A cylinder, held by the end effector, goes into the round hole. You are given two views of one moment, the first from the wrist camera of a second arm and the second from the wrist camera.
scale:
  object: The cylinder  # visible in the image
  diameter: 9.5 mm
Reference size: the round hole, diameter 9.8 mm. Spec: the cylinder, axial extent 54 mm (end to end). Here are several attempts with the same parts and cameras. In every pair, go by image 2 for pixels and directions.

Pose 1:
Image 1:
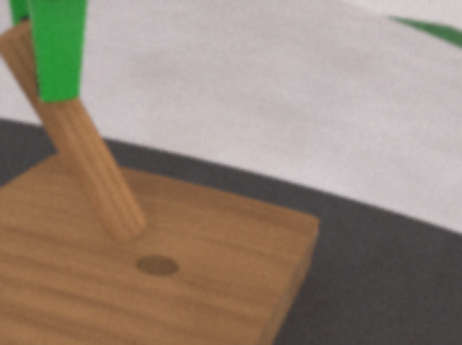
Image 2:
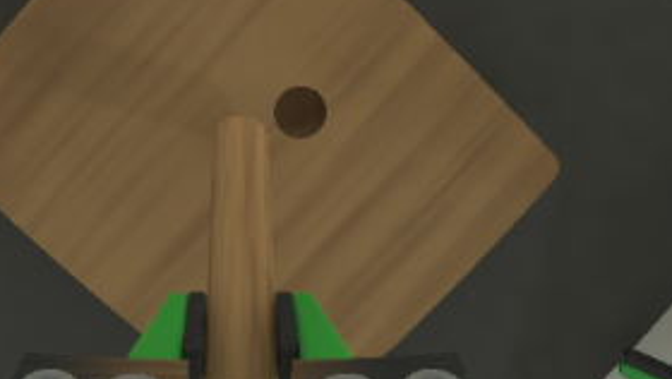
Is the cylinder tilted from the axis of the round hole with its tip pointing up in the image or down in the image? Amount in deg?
up, 30 degrees
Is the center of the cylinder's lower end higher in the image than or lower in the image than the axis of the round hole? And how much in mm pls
lower, 3.6 mm
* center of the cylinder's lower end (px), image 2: (240,136)
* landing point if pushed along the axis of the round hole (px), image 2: (239,132)

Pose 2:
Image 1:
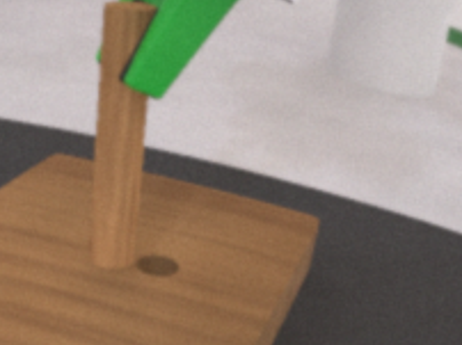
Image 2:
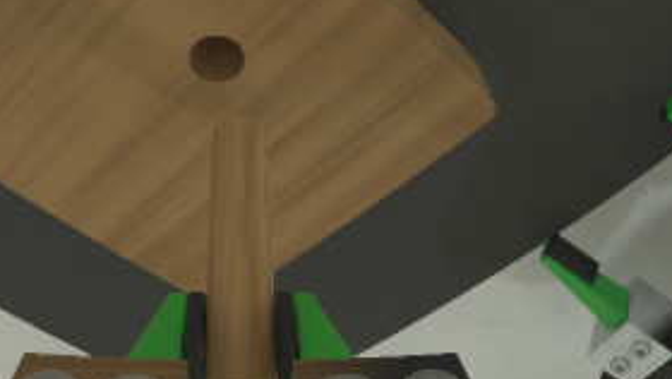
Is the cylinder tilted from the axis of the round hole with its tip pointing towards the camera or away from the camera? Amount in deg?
0 degrees
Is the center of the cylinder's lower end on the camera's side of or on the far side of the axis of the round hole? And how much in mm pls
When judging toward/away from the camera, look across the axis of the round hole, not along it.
far side, 12.6 mm
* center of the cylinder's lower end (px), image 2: (240,136)
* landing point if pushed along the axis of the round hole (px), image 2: (240,116)

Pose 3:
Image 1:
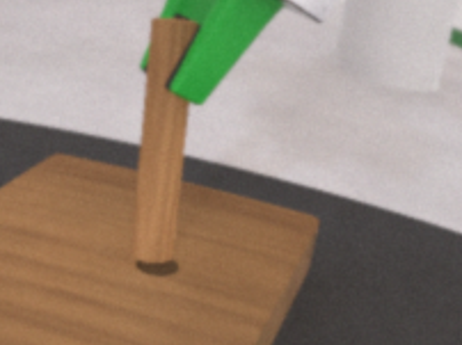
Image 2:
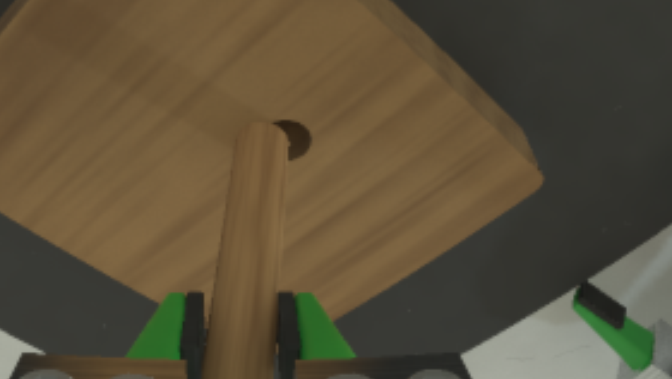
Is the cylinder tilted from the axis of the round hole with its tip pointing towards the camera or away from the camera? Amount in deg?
away, 2 degrees
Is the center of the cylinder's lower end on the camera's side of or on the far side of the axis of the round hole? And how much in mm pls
camera's side, 0.3 mm
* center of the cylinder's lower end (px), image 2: (262,143)
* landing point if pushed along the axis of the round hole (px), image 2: (261,141)

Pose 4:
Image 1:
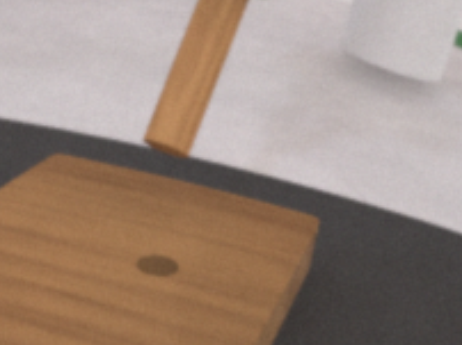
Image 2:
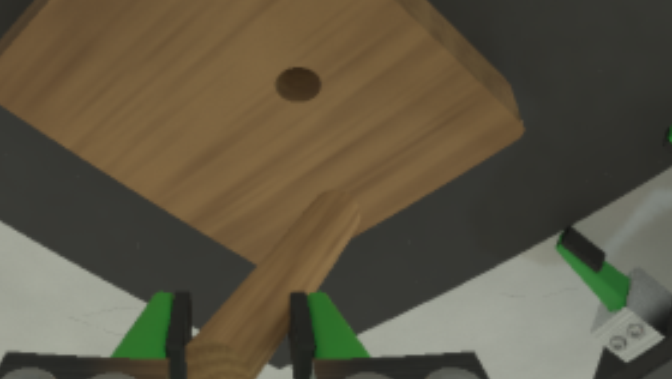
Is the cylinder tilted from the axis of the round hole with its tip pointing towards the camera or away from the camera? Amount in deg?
away, 28 degrees
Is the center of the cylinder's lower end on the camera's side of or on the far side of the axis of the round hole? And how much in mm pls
far side, 4.9 mm
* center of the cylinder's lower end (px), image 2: (335,213)
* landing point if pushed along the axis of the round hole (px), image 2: (330,101)

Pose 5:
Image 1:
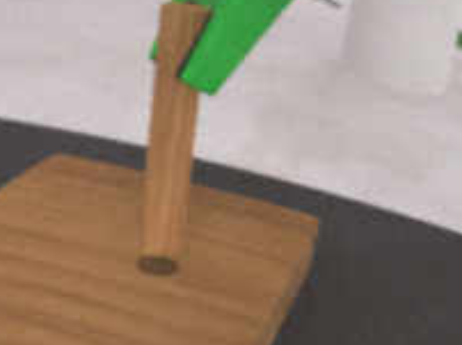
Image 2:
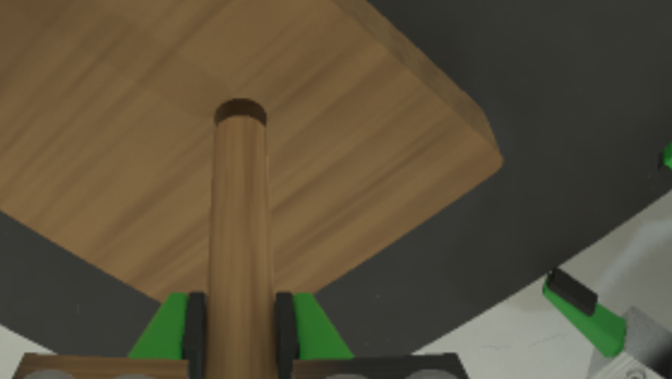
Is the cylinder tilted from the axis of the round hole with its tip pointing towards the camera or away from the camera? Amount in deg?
0 degrees
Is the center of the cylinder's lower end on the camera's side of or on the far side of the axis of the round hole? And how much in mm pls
0.0 mm
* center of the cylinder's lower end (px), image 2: (240,136)
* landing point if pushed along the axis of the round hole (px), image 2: (240,119)

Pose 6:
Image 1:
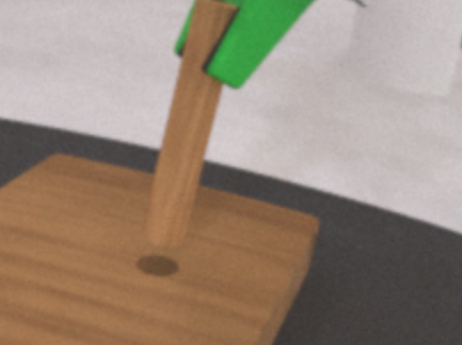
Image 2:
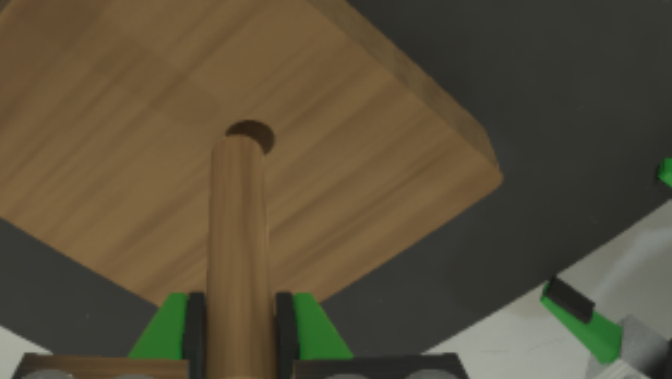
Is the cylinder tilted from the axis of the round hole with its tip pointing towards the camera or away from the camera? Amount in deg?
away, 7 degrees
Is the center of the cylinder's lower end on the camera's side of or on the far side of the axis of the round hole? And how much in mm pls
camera's side, 1.3 mm
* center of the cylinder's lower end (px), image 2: (237,156)
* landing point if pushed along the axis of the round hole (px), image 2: (237,134)
